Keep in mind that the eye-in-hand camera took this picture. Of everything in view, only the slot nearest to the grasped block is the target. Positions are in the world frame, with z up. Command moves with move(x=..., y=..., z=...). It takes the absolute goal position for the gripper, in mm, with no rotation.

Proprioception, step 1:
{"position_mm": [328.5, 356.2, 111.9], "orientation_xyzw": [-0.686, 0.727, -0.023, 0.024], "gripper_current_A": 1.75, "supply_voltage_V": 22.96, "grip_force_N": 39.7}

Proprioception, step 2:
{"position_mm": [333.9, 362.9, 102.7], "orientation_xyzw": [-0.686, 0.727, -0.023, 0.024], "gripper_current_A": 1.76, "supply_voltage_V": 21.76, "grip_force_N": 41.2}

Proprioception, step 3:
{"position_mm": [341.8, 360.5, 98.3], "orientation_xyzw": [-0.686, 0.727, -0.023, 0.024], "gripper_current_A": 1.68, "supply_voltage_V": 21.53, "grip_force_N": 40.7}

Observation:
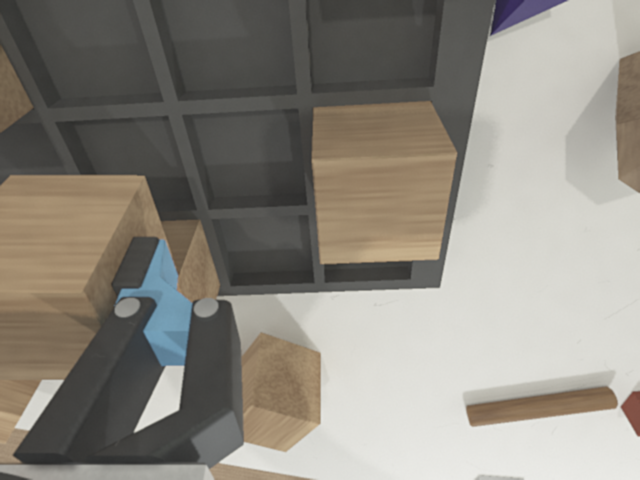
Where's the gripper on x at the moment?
341.8
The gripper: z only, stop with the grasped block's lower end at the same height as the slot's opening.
move(x=341.8, y=360.5, z=73.2)
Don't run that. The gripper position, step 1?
[328.5, 356.2, 111.9]
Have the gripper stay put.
move(x=341.8, y=360.5, z=98.3)
